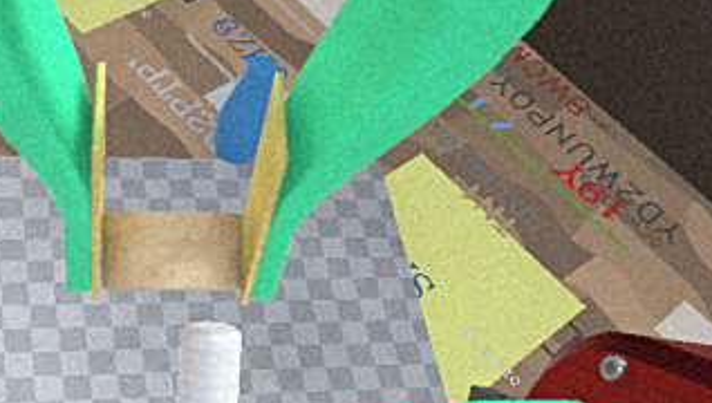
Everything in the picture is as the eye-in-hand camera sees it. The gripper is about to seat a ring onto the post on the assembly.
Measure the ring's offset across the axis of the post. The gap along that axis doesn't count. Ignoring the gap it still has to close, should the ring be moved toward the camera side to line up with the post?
No
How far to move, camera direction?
2.9 mm away from the camera.
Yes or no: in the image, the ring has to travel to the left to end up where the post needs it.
No
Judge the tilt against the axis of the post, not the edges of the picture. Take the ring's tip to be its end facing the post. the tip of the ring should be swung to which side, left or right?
left
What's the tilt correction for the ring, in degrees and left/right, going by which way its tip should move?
2° left
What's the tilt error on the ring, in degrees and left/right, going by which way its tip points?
2° right
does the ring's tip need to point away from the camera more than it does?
yes
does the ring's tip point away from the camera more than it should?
no
